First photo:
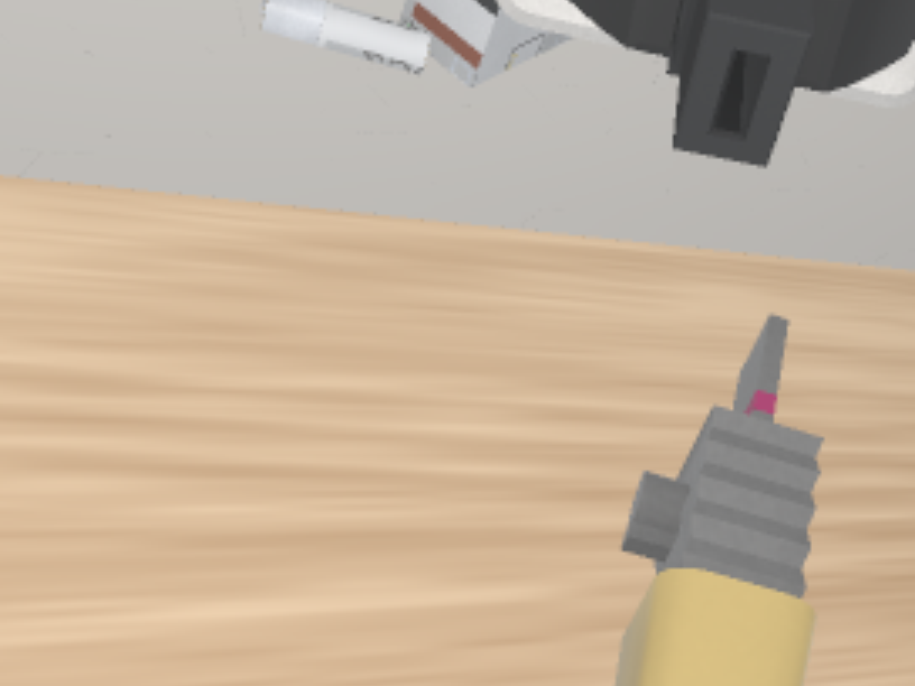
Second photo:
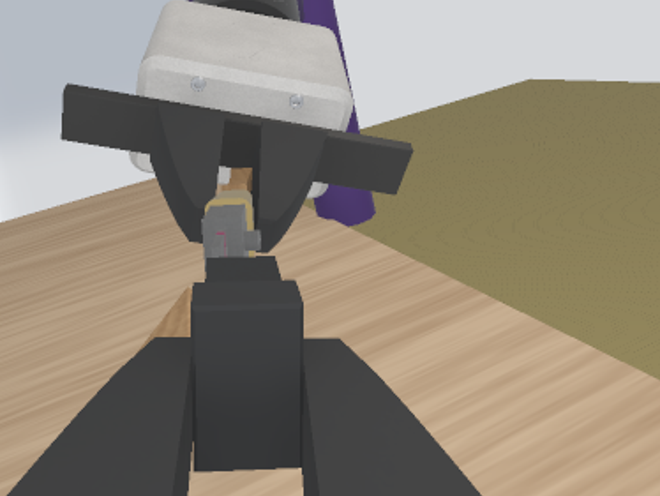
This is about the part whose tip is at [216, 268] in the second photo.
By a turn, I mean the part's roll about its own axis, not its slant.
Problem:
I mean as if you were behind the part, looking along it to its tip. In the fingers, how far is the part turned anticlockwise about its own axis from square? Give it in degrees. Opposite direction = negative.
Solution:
-14
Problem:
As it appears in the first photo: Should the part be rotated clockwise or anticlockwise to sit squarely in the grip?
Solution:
anticlockwise
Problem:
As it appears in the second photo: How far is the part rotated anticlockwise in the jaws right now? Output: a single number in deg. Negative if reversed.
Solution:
14
